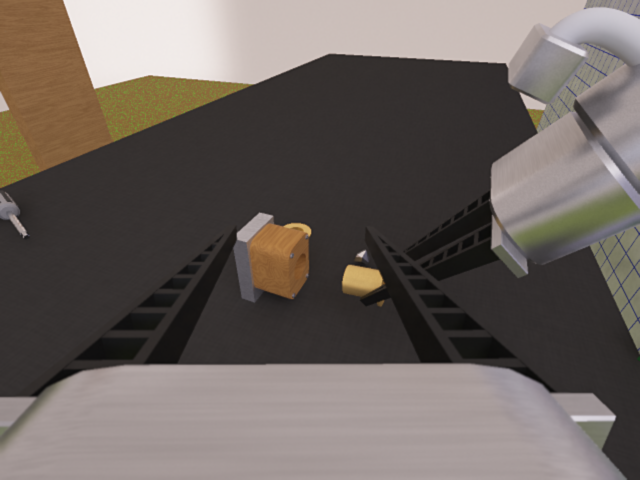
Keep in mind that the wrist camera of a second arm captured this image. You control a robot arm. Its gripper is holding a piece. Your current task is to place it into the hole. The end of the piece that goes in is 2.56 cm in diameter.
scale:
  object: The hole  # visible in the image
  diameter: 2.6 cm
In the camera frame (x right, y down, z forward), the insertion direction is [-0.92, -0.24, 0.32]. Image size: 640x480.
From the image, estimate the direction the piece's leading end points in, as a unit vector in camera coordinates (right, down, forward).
[-0.91, -0.16, 0.37]
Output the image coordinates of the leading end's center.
(347,279)
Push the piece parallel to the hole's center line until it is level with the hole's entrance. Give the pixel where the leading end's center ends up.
(300,265)
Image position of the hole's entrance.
(300,266)
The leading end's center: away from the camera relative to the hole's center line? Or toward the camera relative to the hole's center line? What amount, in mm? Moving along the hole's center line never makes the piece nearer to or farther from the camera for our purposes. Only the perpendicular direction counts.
Unclear from this view: probably between 9.0 mm toward and 3.0 mm away. I'd look again from closer, or from another side.
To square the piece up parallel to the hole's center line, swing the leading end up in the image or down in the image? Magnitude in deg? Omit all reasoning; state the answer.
4° up
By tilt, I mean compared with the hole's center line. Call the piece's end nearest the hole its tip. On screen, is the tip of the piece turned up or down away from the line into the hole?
down
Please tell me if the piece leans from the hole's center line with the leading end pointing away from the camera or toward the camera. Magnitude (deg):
4° away
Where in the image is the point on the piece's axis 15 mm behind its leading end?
(363,282)
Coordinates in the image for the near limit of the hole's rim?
(295,265)
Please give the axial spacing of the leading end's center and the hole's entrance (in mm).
46.0
